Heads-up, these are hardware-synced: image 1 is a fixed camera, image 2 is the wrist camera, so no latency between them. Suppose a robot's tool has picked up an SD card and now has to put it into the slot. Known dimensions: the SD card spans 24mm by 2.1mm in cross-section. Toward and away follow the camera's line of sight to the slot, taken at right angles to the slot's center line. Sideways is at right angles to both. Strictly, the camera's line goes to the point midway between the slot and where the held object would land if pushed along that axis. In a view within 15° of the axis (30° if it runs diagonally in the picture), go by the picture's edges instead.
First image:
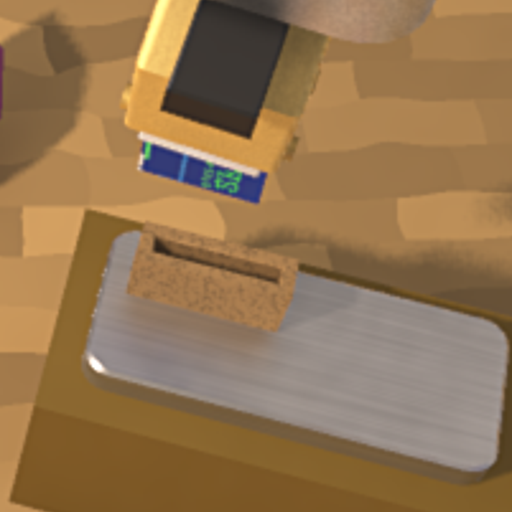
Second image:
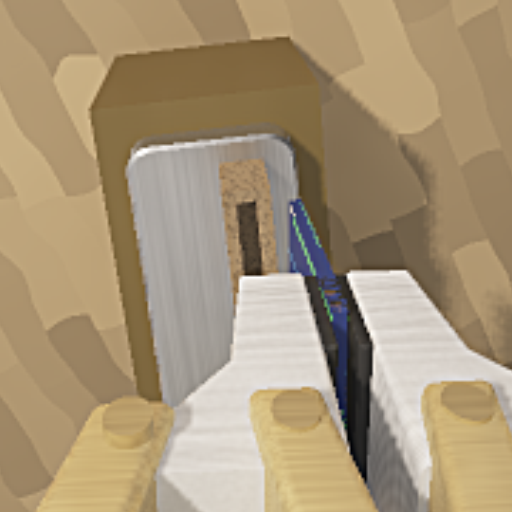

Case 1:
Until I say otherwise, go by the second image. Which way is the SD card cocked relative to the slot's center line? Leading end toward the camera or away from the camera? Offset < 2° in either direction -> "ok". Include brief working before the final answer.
If it were straight, the SD card would be seen about 33° from end-on
It's seen about 30° from end-on
Its rear end leans 33 - 30 = 3° toward the camera, so its leading end points away from the camera
Final answer: away
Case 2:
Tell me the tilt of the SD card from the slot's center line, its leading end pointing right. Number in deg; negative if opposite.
-2
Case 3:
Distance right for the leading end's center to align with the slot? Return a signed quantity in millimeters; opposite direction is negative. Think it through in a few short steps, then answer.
Leading end at (294, 265), slot at (253, 263)
Gap along the axis ≈ 14.5 mm
Pushed straight in, it lands at (283, 223)
Its miss has a component of 37.2 px right
Scale that way ≈ 5.19 px/mm
Offset = 37.2 / 5.19 = 7.2 mm
Final answer: -7.2
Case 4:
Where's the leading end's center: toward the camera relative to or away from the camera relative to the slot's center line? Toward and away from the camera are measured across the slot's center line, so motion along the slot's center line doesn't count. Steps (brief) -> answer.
The second image: leading end at (294, 265), slot at (253, 263)
The first image: leading end at (198, 183), slot at (218, 259)
Let g be the gap along the axis, d the offset away from the second image's camera, and s the offset to the right in the second image
s ≈ 7.2 mm
In the second image it looks 1.4 mm out along the axis: 0.54 g + 0.84 d - 0.04 s = 1.4
In the first image it looks -8.6 mm across the axis (right is positive): 0.98 d - 0.22 s = -8.6
Solving: g = 14.3 mm, d = -7.2 mm
Final answer: toward
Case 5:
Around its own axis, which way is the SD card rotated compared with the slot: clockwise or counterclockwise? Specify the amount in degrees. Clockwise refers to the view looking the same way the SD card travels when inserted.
5° clockwise
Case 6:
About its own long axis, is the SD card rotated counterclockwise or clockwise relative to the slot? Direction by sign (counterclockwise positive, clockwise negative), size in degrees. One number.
-5
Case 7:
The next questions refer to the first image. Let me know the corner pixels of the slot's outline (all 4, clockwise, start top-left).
(156, 235), (283, 268), (280, 282), (153, 250)
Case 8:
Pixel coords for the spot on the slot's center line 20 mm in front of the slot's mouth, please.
(239, 204)
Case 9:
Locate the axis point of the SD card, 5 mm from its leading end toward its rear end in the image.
(202, 168)
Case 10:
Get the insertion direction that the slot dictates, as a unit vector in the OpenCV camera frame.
[-0.03, 0.53, 0.84]
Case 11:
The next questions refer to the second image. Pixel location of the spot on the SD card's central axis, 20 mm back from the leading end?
(318, 338)
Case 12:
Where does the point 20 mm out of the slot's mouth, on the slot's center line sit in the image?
(263, 331)
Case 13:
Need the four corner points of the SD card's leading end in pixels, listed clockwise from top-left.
(288, 199), (300, 199), (299, 329), (287, 329)
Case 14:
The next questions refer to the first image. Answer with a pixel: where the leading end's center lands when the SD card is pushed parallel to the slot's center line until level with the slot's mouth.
(185, 223)
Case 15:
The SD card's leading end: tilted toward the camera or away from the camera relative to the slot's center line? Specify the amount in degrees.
1° toward
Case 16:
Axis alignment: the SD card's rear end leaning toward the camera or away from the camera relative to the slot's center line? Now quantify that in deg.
1° away
